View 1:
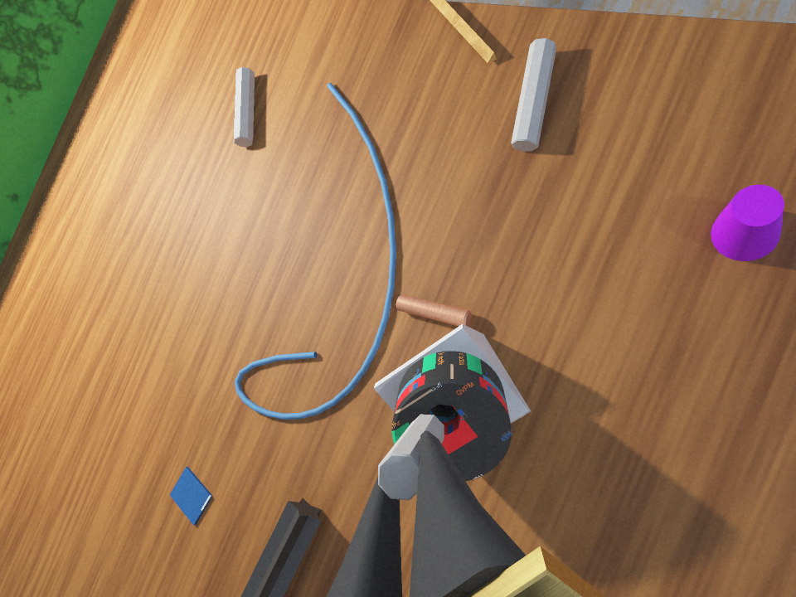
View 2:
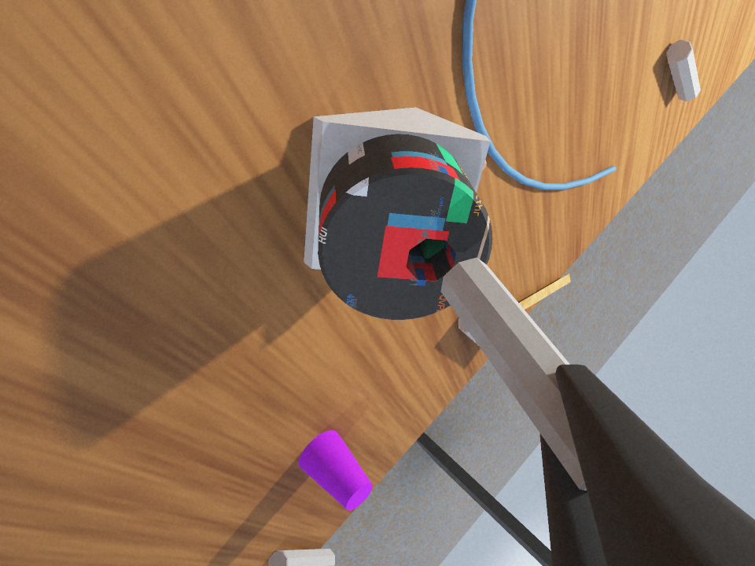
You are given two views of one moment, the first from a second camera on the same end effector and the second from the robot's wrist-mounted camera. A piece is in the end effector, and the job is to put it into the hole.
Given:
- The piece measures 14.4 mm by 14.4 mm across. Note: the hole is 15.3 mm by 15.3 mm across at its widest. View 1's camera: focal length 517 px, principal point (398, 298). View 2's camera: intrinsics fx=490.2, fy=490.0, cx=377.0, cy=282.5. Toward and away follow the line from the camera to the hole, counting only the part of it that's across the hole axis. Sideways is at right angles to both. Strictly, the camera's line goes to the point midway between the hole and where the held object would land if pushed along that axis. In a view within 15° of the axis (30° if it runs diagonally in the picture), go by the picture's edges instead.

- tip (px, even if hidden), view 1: (427, 430)
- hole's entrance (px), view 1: (443, 419)
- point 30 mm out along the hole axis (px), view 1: (442, 459)
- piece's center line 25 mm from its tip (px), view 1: (418, 445)
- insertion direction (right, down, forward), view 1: [0.09, -0.32, 0.94]
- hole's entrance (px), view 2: (431, 260)
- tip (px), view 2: (462, 276)
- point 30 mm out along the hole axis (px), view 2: (450, 318)
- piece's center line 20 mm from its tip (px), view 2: (499, 325)
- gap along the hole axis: 14.1 mm
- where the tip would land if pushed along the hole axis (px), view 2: (452, 252)
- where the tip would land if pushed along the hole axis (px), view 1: (428, 413)

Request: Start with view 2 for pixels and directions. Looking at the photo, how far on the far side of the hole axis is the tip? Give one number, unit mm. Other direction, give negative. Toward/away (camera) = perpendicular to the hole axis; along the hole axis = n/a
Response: -0.1

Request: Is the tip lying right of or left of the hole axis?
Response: right

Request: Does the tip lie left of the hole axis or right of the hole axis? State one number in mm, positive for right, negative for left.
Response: +7.3

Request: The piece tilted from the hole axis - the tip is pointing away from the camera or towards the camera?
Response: towards

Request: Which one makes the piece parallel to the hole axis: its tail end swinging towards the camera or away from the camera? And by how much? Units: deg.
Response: 16.0° towards

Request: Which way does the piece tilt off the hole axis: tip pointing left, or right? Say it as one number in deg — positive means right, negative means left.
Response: -13.0

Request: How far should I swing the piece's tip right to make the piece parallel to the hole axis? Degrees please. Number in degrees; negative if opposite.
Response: +13.0

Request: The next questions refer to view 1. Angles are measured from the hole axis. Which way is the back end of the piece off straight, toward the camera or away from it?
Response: Toward the camera, by 19.5°.

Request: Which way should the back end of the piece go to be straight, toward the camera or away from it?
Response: Away from the camera, by 19.5°.

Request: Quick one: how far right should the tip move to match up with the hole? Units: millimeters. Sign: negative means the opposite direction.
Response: +6.8

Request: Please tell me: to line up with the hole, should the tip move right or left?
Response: right
